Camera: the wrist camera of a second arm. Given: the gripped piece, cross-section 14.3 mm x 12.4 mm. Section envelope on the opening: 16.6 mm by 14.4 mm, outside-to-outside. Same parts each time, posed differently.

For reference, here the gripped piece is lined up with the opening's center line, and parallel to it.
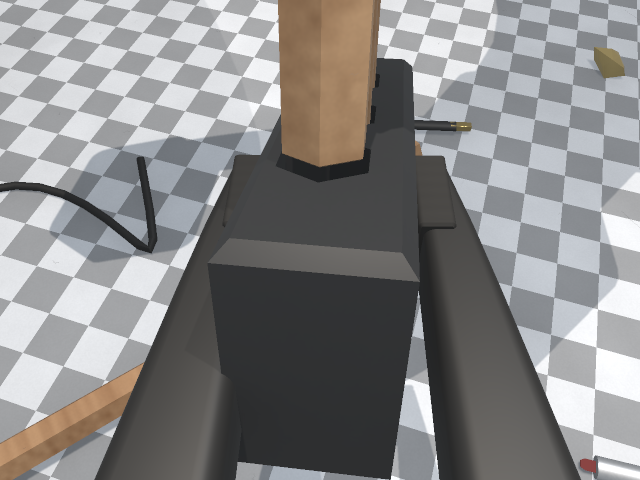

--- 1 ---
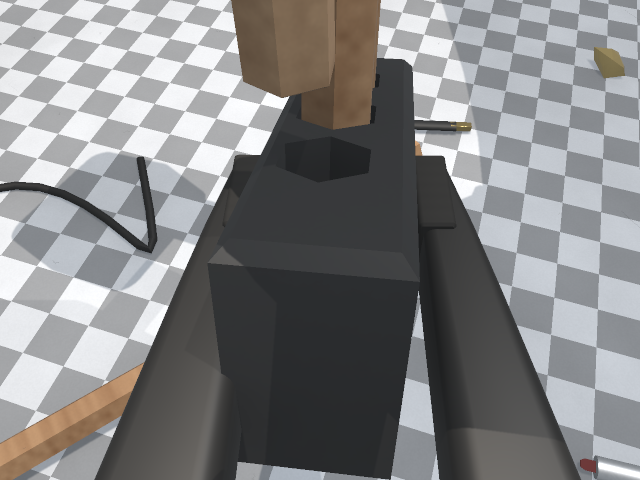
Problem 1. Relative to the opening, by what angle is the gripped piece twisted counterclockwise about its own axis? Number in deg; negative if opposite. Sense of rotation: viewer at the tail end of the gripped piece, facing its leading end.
-0.6
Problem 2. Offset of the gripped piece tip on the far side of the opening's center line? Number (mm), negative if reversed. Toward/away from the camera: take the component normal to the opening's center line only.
1
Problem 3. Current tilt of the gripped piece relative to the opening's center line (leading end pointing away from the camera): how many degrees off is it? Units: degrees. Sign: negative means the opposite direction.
12.4
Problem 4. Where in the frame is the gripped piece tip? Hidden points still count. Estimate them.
[290, 72]
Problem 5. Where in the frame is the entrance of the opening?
[324, 157]
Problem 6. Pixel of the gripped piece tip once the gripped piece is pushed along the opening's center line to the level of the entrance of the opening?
[291, 155]

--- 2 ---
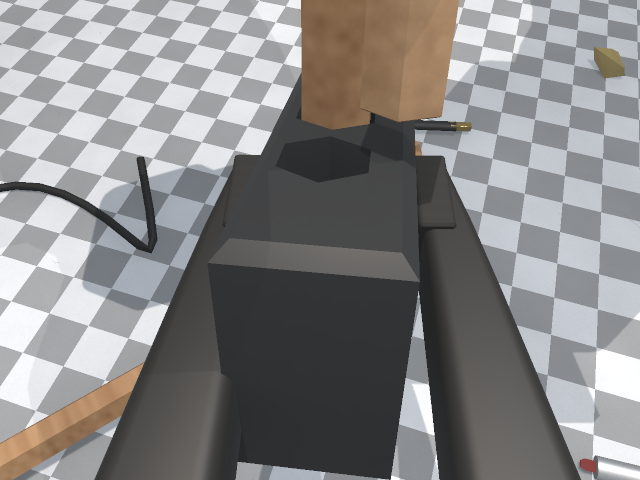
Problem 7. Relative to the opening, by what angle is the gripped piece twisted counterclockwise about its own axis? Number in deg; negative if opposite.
-5.2
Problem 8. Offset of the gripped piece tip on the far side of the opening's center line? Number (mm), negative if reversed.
4
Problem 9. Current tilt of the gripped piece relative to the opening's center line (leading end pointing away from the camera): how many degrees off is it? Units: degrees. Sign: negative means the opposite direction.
1.9
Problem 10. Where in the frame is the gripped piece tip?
[402, 104]
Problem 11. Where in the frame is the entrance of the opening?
[324, 157]
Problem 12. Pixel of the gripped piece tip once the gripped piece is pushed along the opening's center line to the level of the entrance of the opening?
[398, 149]

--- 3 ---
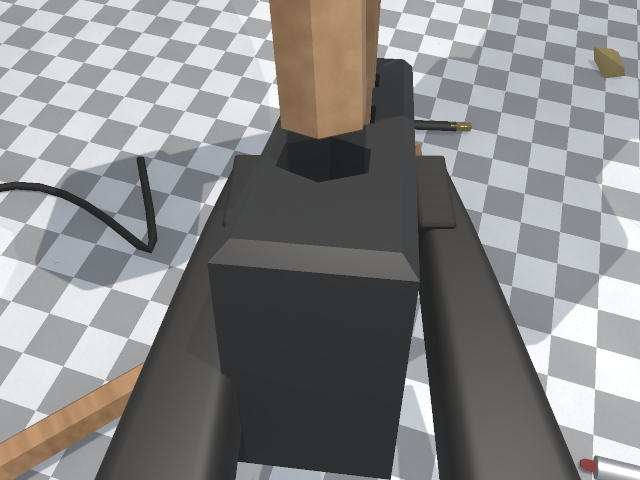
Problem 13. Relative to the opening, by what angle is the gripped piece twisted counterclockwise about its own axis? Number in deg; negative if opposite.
-1.1
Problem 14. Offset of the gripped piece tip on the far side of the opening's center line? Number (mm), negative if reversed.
2
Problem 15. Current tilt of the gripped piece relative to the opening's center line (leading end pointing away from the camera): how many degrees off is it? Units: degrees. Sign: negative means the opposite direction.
0.4
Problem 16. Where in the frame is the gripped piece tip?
[325, 121]
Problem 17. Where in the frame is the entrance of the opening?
[324, 157]
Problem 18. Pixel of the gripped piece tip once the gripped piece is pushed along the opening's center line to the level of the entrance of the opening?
[324, 152]

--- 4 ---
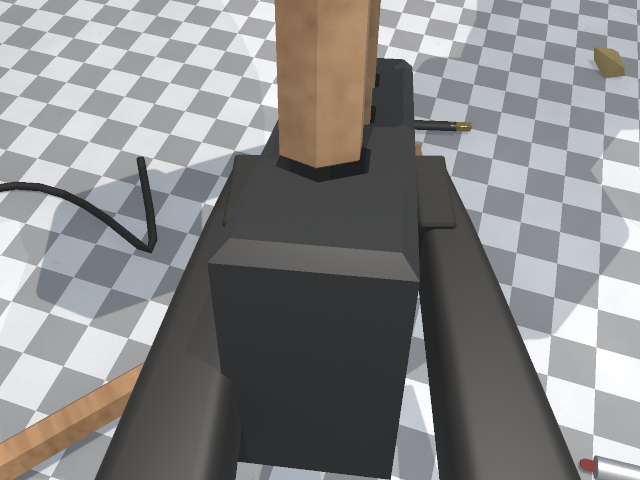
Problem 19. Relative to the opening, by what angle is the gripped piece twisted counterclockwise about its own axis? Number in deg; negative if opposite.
0.0
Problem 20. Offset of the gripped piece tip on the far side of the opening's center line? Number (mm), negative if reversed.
1
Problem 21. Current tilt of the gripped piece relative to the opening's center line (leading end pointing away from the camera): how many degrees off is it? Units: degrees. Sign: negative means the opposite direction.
-0.3
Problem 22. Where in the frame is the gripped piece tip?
[322, 149]
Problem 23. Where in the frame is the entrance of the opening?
[324, 157]
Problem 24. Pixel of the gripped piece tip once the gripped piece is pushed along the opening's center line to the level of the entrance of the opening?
[322, 155]
